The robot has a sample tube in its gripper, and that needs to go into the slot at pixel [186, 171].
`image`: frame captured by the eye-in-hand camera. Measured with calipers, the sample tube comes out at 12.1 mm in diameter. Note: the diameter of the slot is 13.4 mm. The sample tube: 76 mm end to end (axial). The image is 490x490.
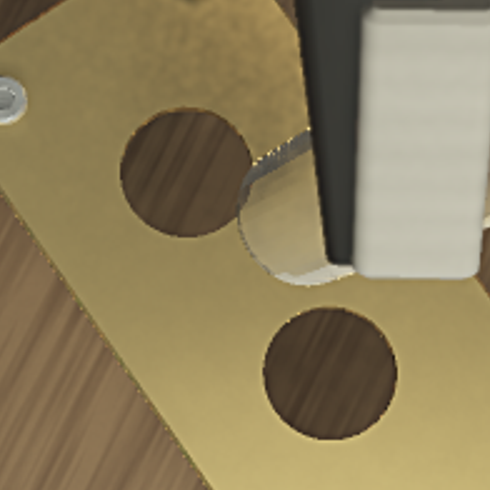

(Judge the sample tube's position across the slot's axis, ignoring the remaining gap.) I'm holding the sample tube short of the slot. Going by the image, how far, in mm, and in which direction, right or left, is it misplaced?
9.4 mm, right
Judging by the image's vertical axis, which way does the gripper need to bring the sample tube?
Up
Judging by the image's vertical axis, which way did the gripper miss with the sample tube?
Down
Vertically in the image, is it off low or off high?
Low
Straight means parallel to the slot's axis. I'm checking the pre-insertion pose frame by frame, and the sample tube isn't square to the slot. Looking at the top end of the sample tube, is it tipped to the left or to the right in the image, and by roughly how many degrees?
To the right, about 15.6°
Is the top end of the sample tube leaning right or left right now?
Right
